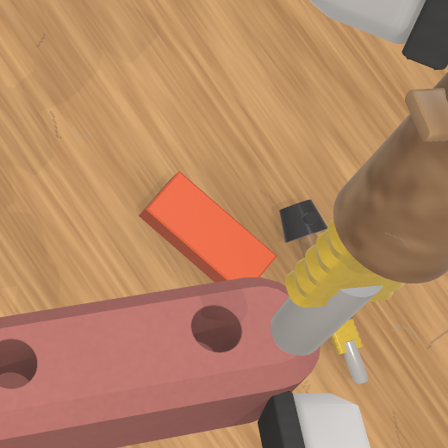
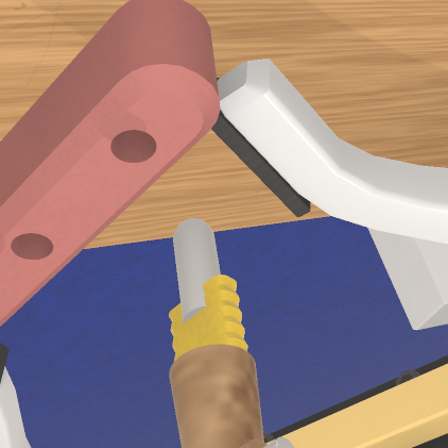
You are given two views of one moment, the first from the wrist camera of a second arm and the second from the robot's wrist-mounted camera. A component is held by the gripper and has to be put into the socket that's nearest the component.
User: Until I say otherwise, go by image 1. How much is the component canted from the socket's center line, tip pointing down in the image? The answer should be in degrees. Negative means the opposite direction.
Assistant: 0.6

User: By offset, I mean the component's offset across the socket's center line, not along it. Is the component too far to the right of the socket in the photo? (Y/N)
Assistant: Y

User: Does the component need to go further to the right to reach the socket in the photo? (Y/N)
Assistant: N

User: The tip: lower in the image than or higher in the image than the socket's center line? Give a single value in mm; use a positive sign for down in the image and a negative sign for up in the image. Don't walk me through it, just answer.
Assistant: 5.8

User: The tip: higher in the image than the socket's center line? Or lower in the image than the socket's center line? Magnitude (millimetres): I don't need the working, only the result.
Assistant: Lower, 5.8 mm

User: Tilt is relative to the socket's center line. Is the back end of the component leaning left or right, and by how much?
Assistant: Right, 3.0°

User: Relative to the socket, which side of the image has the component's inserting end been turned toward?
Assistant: Left
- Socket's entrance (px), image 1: (216, 328)
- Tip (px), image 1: (291, 336)
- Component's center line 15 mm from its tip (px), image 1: (359, 264)
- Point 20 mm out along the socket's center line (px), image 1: (267, 244)
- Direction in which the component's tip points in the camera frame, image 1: [-0.09, 0.49, 0.87]
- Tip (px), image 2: (192, 228)
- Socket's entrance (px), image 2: (133, 147)
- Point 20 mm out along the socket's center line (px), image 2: (139, 270)
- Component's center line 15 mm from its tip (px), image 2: (206, 326)
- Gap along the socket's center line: 12.2 mm
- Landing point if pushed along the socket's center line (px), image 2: (185, 157)
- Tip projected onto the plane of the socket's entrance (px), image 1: (255, 378)
